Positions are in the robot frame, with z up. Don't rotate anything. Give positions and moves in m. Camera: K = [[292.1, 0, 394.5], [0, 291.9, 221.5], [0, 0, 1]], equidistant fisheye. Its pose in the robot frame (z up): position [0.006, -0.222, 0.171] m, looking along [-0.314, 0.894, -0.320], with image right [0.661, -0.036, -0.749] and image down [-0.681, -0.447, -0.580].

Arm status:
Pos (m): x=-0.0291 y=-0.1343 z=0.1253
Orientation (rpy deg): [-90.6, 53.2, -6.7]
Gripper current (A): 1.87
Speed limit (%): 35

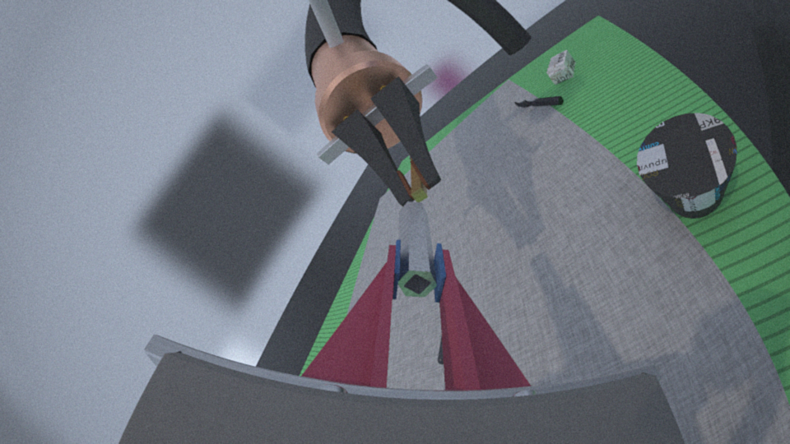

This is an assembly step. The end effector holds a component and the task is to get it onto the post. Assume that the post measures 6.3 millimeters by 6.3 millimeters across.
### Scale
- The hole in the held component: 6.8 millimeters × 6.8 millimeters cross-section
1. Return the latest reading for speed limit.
35%

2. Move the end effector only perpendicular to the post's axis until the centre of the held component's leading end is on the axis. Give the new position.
x=-0.0255 y=-0.1347 z=0.1242

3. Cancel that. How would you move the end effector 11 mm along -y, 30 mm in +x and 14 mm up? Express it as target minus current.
x=0.0300 y=-0.0110 z=0.0140
